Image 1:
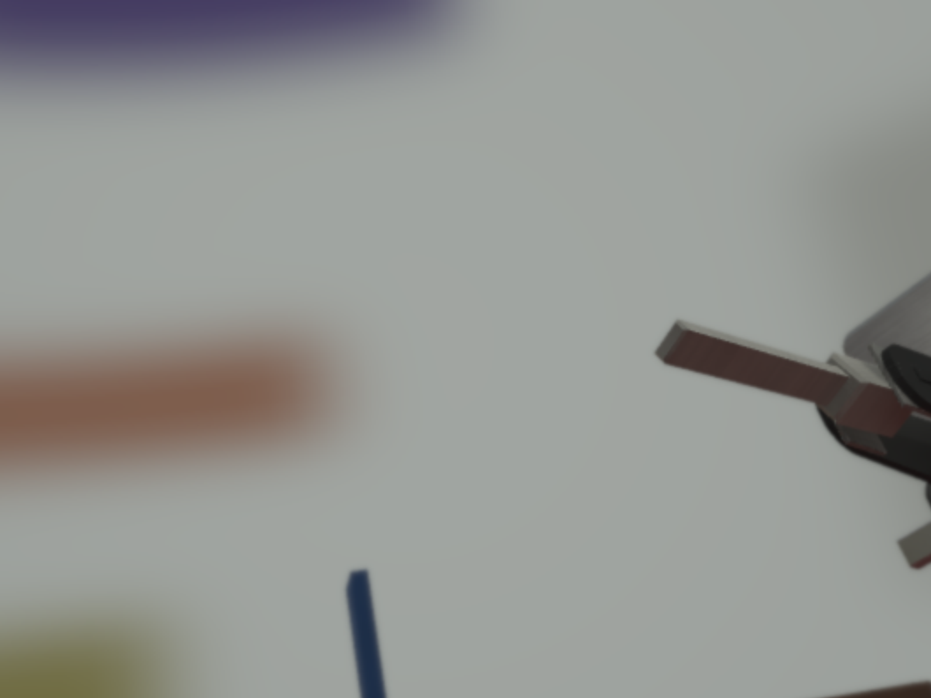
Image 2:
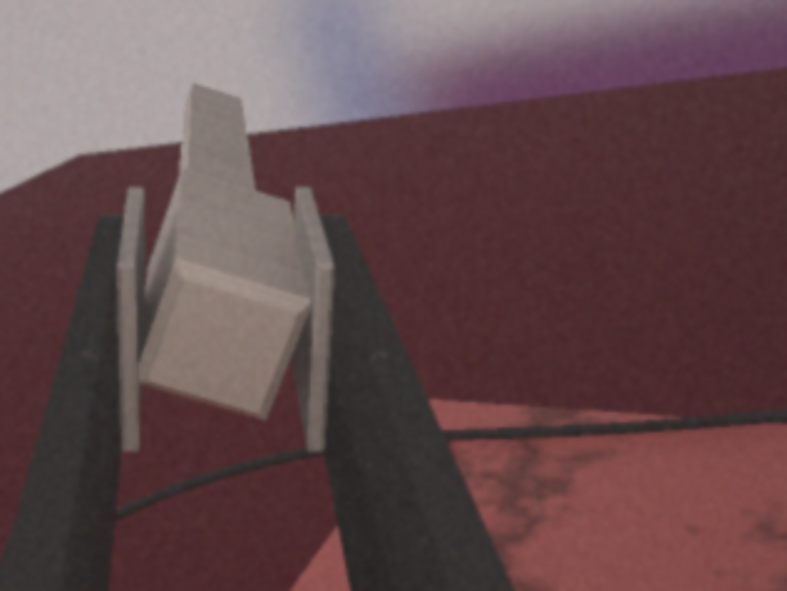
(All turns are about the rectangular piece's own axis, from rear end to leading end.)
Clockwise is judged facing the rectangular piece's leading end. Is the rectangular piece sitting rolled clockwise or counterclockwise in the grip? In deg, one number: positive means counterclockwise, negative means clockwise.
18
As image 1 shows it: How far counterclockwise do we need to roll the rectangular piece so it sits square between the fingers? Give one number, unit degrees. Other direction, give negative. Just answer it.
-18
